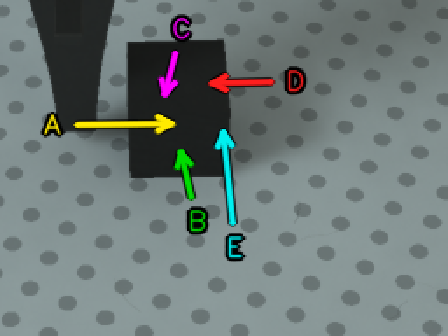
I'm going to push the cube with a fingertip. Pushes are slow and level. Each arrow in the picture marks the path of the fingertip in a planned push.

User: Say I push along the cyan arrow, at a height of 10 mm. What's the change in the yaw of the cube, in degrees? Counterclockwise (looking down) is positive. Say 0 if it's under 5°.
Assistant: 26
